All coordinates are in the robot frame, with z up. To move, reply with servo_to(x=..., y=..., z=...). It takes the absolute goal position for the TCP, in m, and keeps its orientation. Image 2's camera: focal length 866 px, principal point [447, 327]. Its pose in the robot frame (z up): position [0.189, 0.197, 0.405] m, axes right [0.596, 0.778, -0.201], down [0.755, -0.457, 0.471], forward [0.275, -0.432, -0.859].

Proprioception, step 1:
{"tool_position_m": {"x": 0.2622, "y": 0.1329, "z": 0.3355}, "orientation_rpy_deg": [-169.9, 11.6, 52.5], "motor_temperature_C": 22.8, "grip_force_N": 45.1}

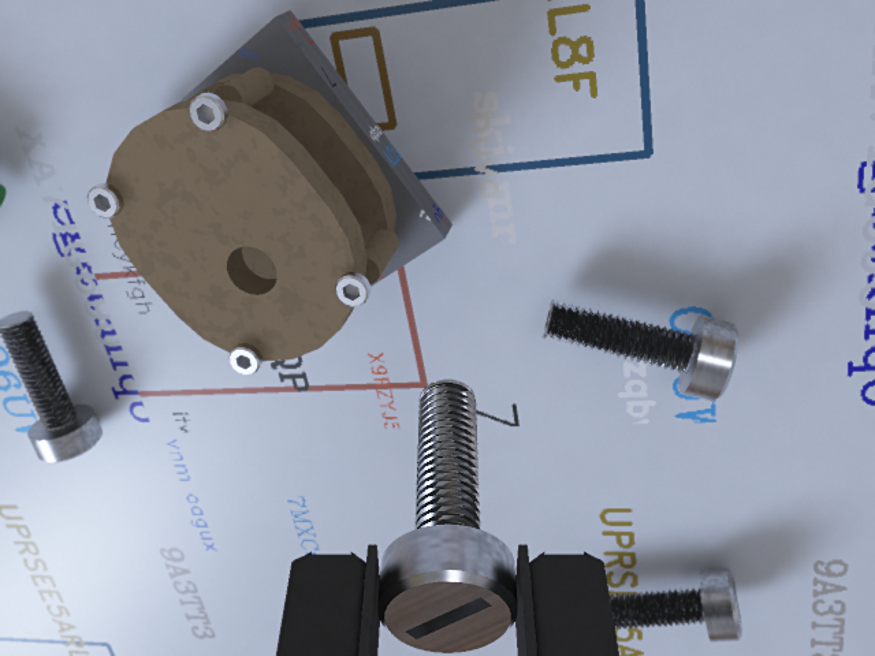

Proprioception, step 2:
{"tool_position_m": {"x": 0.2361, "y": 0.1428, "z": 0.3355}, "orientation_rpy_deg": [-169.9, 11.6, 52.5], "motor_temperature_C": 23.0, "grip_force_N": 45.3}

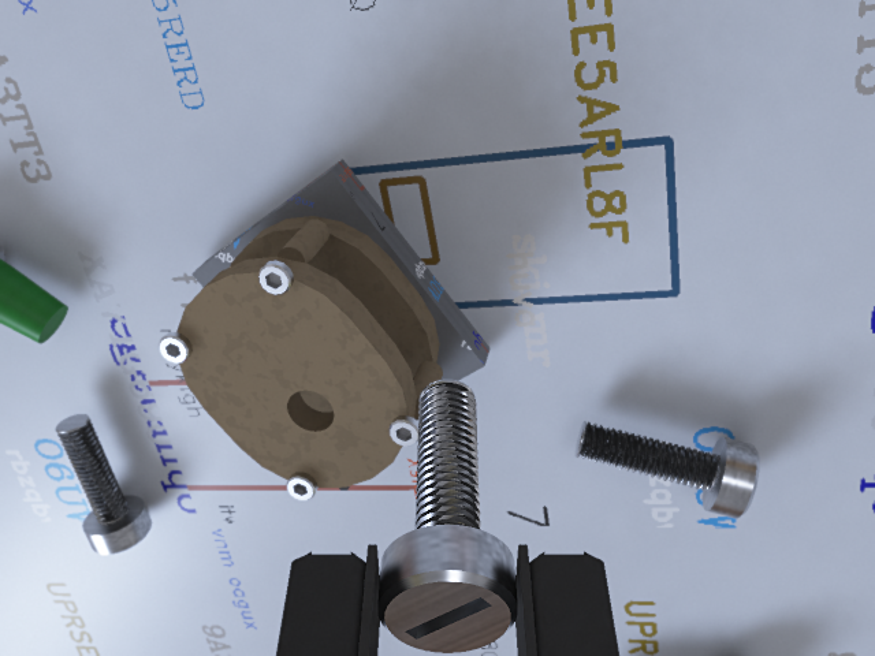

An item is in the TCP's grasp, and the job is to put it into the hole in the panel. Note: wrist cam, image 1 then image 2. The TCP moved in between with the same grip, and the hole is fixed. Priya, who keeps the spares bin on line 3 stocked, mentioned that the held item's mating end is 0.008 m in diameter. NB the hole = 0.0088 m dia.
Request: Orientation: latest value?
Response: [-169.9, 11.6, 52.5]
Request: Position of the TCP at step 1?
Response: {"x": 0.2622, "y": 0.1329, "z": 0.3355}
